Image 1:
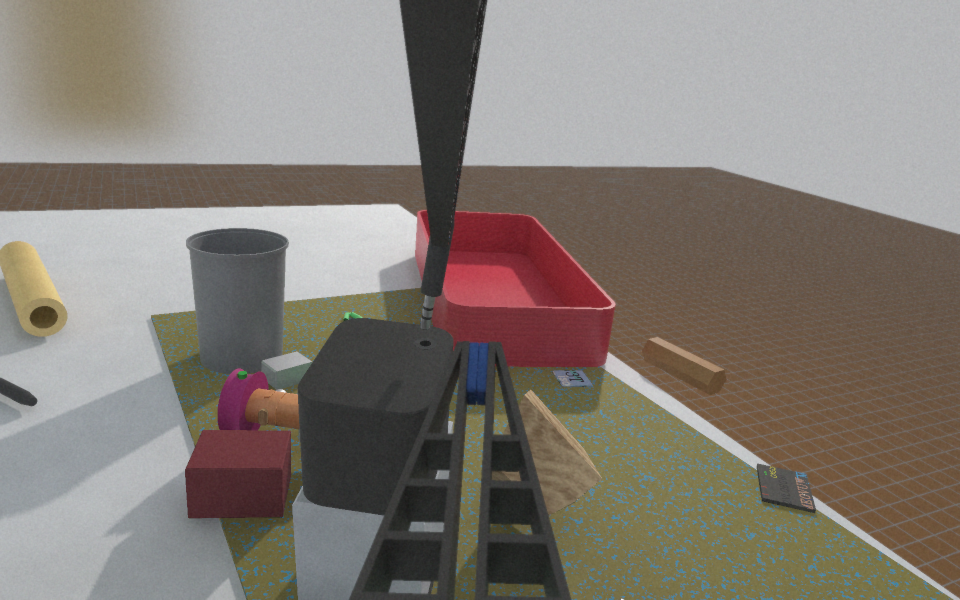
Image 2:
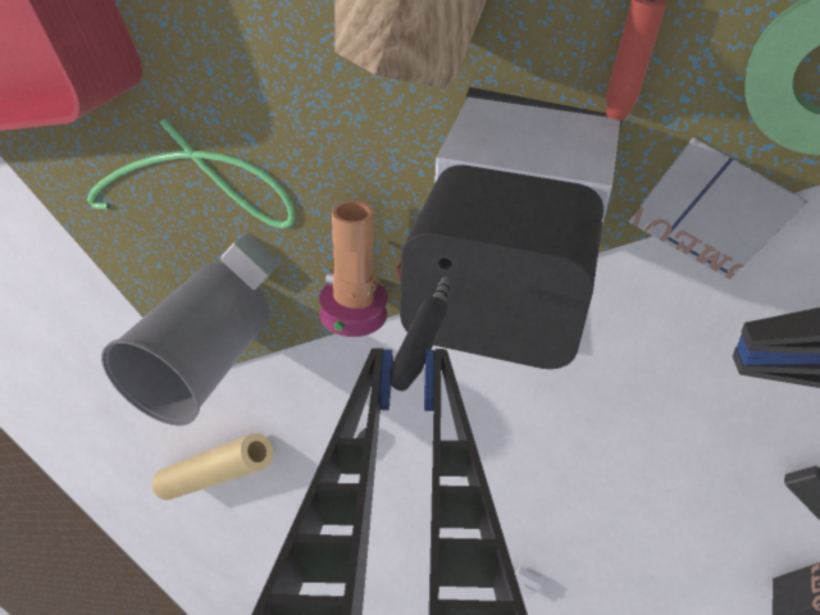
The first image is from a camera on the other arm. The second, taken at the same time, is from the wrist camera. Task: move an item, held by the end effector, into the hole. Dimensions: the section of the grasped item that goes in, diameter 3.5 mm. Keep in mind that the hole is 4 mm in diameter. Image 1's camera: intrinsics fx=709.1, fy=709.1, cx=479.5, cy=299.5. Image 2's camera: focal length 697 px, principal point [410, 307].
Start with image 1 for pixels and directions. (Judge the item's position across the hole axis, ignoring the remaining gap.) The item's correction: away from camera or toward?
Away from the camera.
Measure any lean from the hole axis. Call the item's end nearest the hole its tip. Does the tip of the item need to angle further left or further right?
Further right
